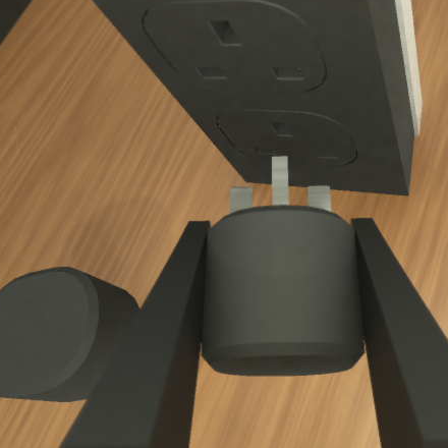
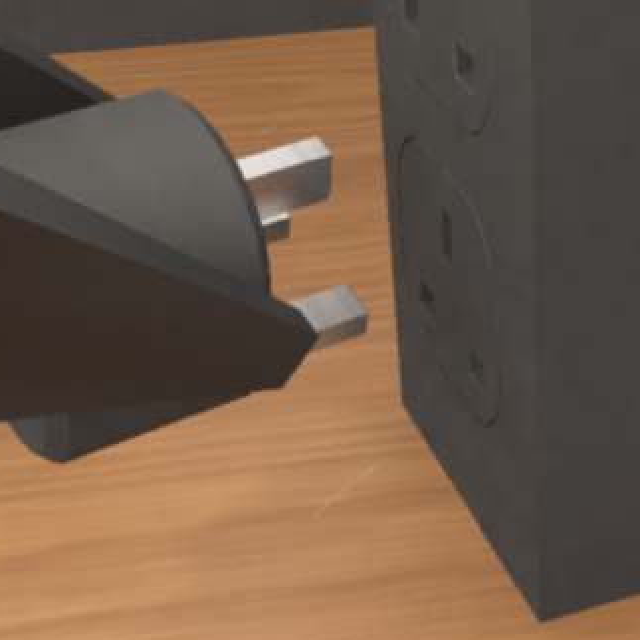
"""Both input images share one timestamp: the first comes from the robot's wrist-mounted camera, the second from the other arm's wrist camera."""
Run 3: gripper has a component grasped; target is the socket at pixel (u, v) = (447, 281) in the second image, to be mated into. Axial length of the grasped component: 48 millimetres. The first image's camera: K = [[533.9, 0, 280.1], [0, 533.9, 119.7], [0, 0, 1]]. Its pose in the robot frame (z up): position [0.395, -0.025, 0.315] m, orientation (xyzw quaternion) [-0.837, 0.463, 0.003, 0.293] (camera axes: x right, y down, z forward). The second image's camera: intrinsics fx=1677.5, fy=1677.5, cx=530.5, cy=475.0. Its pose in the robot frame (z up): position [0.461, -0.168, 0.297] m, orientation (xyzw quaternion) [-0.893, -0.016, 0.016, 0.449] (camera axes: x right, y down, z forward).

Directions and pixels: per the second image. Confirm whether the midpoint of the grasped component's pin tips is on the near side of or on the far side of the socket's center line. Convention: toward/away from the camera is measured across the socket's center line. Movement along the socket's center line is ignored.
near side

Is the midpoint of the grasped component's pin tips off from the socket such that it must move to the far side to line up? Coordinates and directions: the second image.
yes

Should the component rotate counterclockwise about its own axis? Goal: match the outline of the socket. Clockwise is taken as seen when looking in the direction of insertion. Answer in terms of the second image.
yes

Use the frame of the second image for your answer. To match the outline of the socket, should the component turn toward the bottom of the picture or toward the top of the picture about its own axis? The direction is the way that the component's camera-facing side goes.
up

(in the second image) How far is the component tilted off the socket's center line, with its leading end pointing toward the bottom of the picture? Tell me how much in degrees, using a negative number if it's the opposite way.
-6

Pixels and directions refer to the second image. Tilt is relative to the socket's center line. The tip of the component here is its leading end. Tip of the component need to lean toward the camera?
Yes

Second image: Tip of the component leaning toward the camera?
No
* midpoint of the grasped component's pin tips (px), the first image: (279, 174)
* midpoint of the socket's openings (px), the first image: (287, 140)
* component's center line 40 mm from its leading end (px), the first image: (282, 329)
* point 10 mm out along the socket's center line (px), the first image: (281, 168)
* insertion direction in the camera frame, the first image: [0.20, -0.87, 0.45]
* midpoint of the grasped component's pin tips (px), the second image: (322, 209)
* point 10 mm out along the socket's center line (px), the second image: (385, 294)
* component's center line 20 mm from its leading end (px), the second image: (192, 250)
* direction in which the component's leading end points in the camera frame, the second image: [0.82, -0.35, 0.46]
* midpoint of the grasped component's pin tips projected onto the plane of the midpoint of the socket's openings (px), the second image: (459, 182)
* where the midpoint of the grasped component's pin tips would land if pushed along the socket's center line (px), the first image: (293, 109)
